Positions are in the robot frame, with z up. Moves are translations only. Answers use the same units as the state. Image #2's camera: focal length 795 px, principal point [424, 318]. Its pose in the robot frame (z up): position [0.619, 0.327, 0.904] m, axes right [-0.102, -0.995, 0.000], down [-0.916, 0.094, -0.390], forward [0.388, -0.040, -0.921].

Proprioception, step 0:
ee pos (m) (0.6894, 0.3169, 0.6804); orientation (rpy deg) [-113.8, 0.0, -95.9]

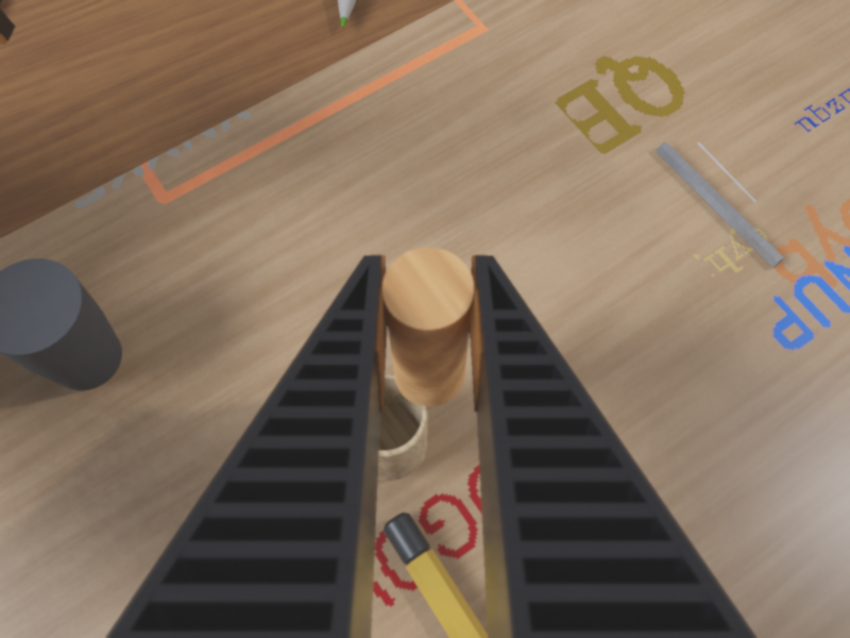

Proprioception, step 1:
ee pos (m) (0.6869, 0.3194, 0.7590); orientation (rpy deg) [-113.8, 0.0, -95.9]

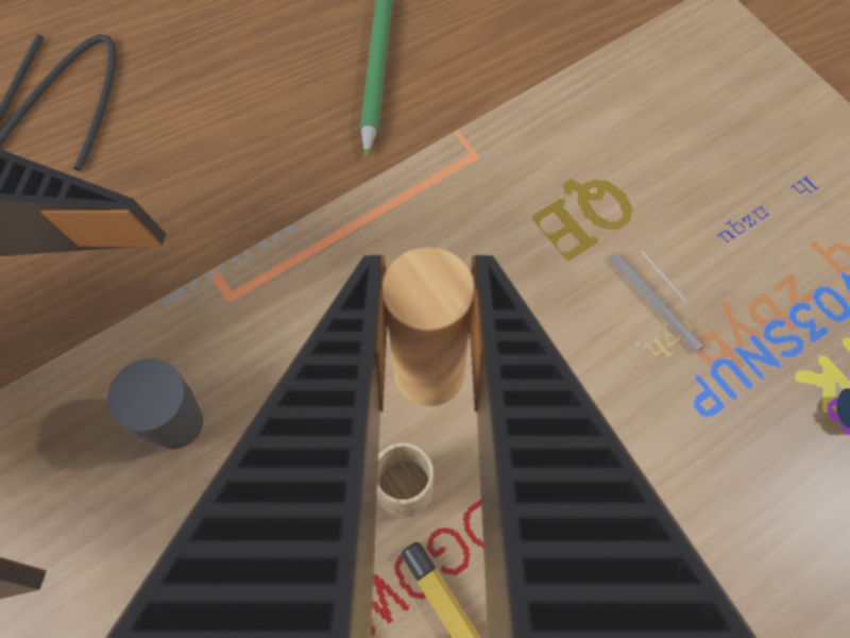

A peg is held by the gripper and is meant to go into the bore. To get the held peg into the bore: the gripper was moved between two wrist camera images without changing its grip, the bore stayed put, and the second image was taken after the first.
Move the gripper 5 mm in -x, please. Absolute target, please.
(0.6819, 0.3194, 0.7590)
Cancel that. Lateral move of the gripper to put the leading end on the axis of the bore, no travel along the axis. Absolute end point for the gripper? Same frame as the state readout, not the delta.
(0.6810, 0.3284, 0.7590)
